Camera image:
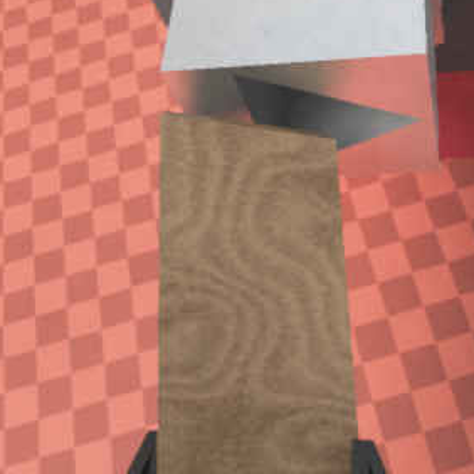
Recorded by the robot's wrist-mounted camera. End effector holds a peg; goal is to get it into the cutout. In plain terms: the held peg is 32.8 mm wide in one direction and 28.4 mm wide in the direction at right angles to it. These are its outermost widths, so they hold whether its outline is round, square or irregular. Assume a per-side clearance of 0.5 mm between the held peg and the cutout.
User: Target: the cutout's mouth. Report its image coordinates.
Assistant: [310, 125]
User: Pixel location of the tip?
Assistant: [225, 136]
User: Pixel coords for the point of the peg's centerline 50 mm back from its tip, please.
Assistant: [233, 458]
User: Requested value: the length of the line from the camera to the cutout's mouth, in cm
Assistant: 14.6 cm
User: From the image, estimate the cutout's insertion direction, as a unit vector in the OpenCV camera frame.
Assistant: [0.07, -0.81, 0.58]
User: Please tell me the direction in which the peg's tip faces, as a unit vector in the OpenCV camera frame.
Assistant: [-0.05, -0.93, 0.37]
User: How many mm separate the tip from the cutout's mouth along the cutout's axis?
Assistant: 5.3 mm
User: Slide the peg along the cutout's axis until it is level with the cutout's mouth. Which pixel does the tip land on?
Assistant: [228, 110]
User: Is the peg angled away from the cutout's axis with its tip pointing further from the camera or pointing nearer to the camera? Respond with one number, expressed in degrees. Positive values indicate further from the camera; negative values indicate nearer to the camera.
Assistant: -13
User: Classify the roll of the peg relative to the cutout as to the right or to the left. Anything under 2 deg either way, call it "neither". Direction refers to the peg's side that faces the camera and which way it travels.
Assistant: right
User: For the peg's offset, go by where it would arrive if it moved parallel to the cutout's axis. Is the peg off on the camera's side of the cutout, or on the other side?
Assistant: the camera's side
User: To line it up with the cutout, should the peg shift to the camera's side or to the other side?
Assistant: the other side
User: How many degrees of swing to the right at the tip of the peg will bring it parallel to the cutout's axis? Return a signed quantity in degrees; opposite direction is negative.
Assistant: 8
